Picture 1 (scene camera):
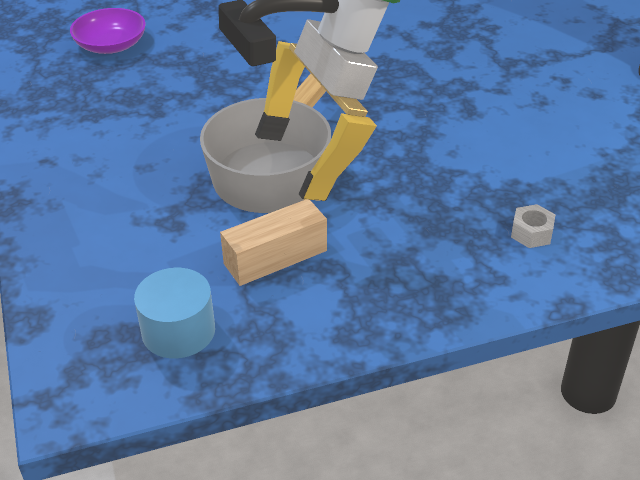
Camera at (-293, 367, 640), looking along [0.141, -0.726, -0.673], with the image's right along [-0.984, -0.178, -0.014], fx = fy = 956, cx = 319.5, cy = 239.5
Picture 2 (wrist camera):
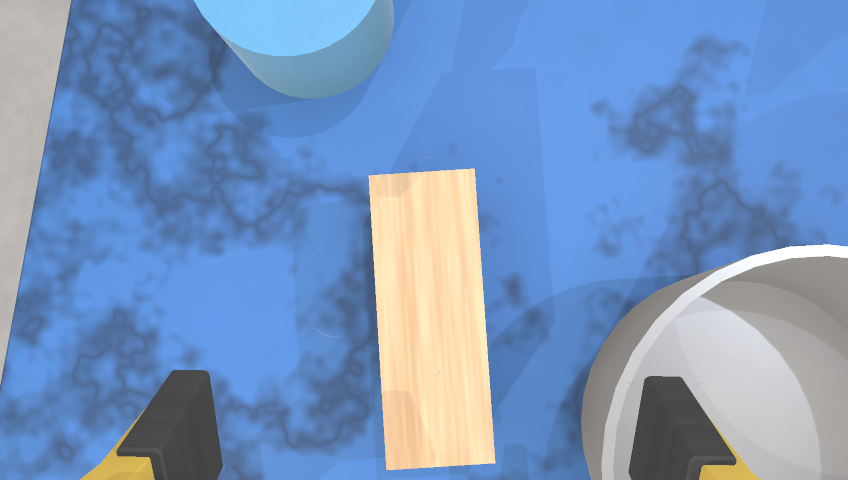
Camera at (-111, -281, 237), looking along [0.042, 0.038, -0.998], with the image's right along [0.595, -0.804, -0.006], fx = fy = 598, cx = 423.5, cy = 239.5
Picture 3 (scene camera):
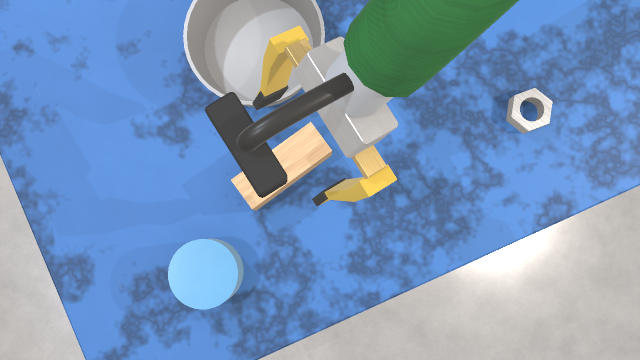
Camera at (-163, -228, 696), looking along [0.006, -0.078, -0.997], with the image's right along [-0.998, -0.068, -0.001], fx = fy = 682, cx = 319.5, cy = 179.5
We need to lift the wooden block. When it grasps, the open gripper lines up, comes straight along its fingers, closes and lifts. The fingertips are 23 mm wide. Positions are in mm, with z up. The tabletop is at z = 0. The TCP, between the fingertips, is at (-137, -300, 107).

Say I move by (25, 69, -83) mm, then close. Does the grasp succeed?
No.

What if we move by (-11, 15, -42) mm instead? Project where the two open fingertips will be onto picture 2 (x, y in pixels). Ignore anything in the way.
(202, 383) and (518, 387)

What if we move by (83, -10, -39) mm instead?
(467, 171) and (784, 175)

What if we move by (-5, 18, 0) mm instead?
(136, 388) and (552, 393)

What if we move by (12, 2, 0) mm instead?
(244, 368) and (661, 374)
